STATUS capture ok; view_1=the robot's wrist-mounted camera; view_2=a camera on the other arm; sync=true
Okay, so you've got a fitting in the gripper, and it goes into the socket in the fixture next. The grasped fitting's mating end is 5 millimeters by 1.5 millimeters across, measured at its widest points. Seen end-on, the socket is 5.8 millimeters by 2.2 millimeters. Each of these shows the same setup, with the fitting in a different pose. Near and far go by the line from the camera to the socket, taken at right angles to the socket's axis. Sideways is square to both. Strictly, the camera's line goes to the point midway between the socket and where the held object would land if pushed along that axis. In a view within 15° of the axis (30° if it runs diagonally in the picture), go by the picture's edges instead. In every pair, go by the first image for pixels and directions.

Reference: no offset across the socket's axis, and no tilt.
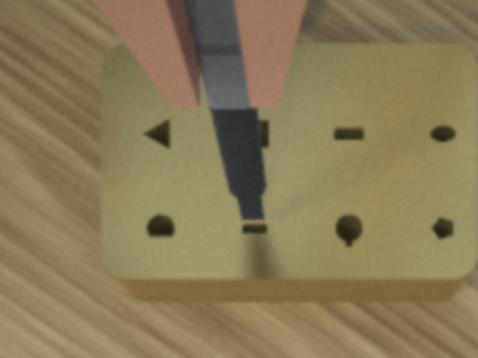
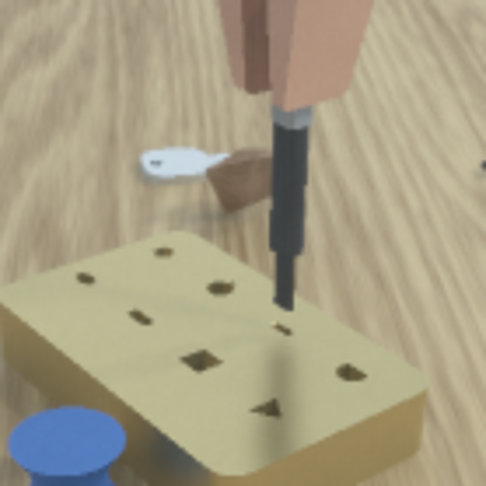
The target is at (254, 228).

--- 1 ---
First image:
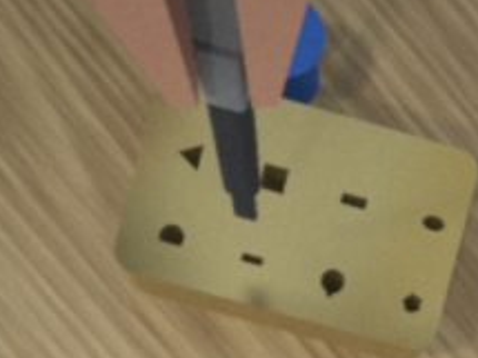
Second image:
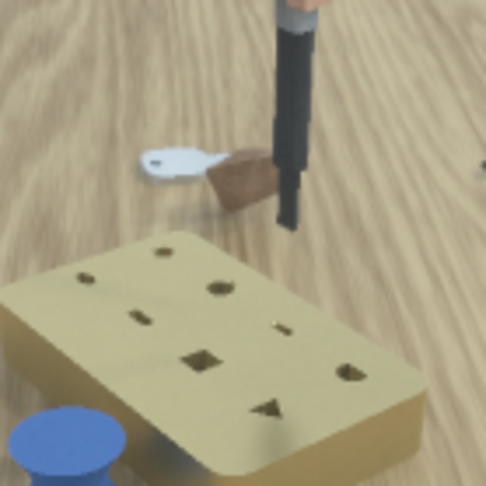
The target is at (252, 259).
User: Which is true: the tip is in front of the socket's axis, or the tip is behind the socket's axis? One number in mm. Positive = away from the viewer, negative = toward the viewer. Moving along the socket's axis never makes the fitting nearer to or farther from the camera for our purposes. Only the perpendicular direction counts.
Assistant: 0.0
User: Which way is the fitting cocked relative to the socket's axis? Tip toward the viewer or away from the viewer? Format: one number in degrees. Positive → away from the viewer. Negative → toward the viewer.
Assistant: 0
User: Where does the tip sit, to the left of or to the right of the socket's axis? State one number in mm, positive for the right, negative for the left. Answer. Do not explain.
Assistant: 0.0
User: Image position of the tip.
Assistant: (246, 215)

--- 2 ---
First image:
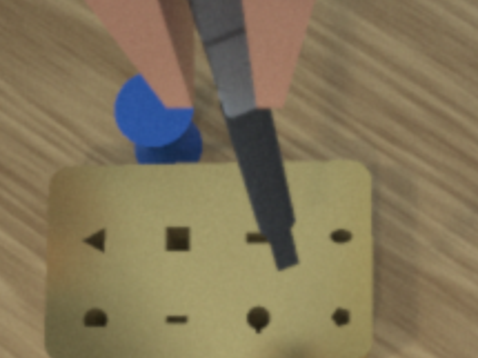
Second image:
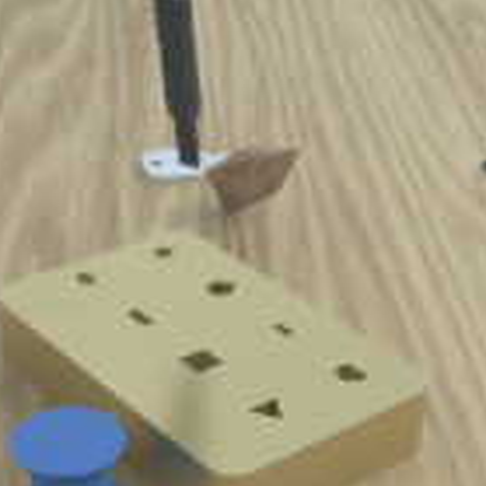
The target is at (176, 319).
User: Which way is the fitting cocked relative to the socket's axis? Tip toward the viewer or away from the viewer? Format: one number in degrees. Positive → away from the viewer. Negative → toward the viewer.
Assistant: -12
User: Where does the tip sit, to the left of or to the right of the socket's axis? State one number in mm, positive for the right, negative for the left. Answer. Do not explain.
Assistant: +29.8
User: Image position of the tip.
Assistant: (287, 265)
